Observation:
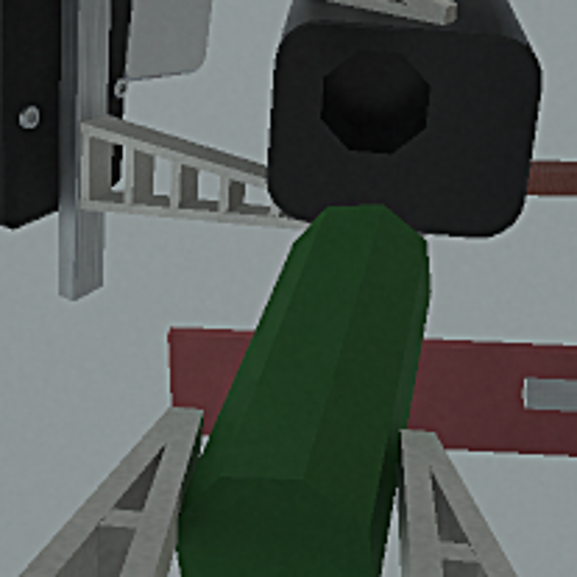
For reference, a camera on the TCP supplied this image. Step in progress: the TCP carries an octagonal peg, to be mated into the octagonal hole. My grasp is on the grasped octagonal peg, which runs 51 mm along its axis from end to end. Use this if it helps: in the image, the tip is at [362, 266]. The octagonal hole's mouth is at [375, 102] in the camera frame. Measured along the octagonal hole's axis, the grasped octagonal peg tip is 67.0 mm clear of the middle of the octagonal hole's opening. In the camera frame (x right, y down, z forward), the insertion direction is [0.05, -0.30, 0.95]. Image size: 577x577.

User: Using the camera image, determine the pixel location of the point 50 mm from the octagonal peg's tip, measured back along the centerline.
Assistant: [276, 551]
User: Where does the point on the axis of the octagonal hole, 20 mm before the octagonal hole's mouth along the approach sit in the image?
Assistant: [375, 140]
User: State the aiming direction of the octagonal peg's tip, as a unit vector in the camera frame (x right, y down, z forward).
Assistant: [0.18, -0.34, 0.92]
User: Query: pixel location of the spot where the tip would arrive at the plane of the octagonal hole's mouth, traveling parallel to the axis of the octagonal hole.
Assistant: [365, 101]
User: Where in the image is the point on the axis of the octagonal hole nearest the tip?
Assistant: [375, 268]
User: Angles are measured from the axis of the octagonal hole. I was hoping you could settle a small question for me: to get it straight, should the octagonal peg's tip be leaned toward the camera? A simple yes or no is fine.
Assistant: No
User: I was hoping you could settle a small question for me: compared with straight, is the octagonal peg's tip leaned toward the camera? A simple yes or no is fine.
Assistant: Yes
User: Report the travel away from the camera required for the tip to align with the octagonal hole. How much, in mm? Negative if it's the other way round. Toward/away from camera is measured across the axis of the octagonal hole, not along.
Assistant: 0.3
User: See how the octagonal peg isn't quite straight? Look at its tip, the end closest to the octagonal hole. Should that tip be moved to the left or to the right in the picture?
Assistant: Left
